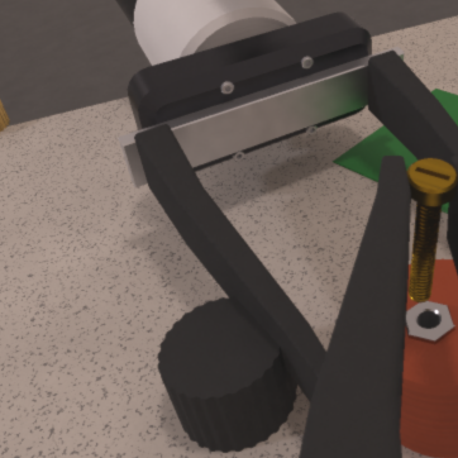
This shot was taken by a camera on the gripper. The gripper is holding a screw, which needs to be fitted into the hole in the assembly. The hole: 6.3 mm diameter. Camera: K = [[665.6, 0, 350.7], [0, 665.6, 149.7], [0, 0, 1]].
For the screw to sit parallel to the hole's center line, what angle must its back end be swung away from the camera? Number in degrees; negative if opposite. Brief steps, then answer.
If it were straight, the screw would be seen about 43° from end-on
It's seen about 38° from end-on
Its back end leans 43 - 38 = 5° closer to the camera, so its bottom points farther from the camera
So: 5
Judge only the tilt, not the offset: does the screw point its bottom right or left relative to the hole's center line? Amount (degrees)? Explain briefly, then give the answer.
Bottom at [419, 294]
30 mm back along its center line: [428, 213]
If it were straight, that would be at [412, 205]
The difference has a component of 14.9 px right
At about 4.29 px/mm, that's 14.9 / 4.29 = 3.5 mm
Its back end leans asin(3.5 / 30) = 7° that way, so its bottom points left
So: 7 deg left
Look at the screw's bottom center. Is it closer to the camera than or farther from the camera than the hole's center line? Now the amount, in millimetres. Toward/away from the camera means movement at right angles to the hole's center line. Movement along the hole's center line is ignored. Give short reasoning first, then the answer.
Bottom at [419, 294], hole at [428, 318]
Gap along the axis ≈ 10.9 mm
Pushed straight in, it lands at [421, 322]
Its miss has a component of 3.6 px closer to the camera
Scale that way ≈ 2.87 px/mm
Offset = 3.6 / 2.87 = 1.3 mm
So: 1.3 mm closer
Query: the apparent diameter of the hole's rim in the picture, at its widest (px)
23
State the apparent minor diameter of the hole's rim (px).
18
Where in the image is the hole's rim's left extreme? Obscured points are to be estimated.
[416, 319]
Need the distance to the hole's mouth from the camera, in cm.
18.8 cm
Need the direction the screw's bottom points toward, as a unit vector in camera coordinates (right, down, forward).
[0.00, 0.76, 0.65]
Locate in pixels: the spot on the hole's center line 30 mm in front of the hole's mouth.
[422, 235]
